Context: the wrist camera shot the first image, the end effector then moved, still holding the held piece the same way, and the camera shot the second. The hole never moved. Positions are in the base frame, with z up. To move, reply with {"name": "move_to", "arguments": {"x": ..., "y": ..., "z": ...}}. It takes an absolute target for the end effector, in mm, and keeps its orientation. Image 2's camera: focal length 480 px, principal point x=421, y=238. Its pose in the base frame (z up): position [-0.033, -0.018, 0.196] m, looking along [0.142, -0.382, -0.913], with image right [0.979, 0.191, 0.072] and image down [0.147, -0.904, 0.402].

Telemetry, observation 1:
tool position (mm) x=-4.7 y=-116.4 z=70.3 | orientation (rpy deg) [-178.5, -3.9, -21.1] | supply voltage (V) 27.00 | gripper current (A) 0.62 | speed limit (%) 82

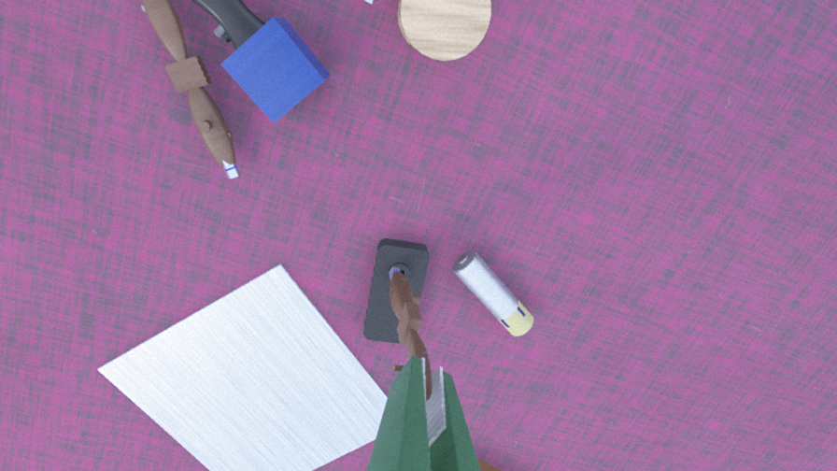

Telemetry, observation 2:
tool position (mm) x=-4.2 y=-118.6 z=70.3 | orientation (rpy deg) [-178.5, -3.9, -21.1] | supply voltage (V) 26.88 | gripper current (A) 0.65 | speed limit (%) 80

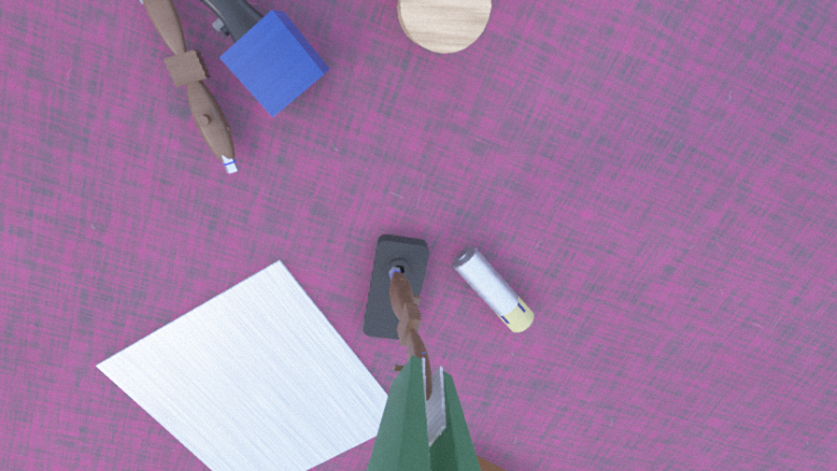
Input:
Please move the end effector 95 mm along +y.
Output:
{"name": "move_to", "arguments": {"x": -4.2, "y": -23.6, "z": 70.3}}
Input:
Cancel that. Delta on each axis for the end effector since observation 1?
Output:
x=0.5 y=-2.2 z=0.0
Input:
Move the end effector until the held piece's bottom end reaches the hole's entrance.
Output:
{"name": "move_to", "arguments": {"x": -1.6, "y": -120.2, "z": 65.2}}
